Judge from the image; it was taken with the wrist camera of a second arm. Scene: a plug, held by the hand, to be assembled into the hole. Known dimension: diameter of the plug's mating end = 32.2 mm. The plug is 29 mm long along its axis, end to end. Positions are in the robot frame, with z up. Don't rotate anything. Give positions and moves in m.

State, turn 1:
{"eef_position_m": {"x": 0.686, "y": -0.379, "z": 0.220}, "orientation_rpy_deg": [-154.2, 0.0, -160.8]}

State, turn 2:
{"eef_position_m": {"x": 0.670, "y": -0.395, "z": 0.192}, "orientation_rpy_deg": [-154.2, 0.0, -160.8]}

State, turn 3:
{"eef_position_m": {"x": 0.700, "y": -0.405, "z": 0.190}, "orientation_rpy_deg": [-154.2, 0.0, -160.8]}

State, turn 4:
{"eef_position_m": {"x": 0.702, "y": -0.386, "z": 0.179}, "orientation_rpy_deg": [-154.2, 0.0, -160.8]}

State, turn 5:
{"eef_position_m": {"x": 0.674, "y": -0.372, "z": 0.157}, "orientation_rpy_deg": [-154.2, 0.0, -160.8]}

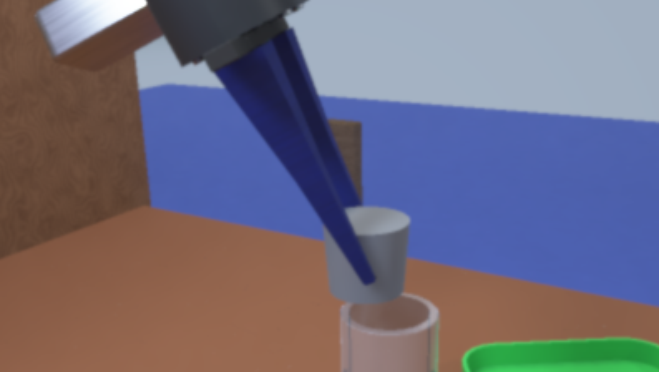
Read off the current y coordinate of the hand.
-0.372

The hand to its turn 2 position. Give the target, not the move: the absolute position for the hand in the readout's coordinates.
{"x": 0.670, "y": -0.395, "z": 0.192}

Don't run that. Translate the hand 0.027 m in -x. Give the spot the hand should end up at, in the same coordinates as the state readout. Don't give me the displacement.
{"x": 0.647, "y": -0.372, "z": 0.157}
